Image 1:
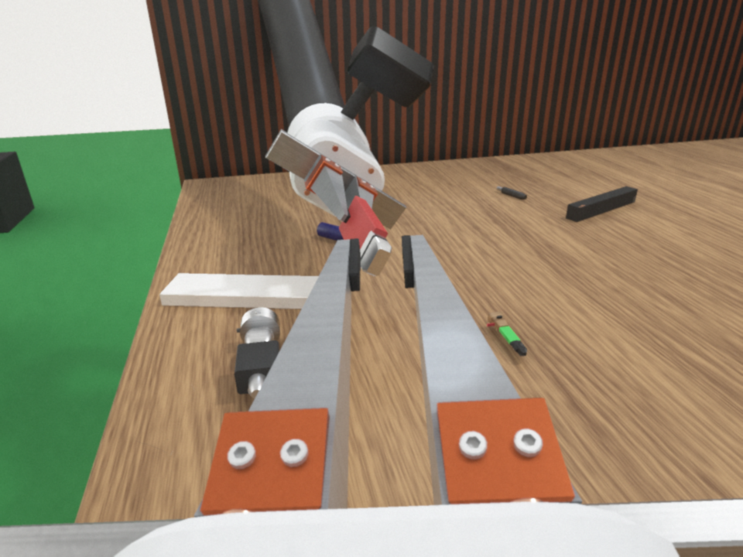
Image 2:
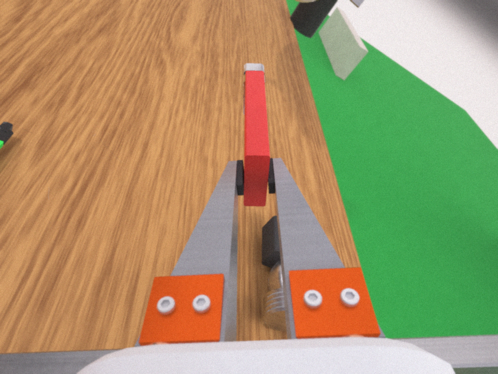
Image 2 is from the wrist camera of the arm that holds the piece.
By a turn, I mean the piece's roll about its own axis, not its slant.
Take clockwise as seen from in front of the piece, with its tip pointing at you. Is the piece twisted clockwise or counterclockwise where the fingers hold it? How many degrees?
Counterclockwise, 6°

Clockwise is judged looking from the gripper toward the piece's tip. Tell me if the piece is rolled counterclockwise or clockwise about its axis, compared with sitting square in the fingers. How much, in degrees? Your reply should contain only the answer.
Clockwise, 6°
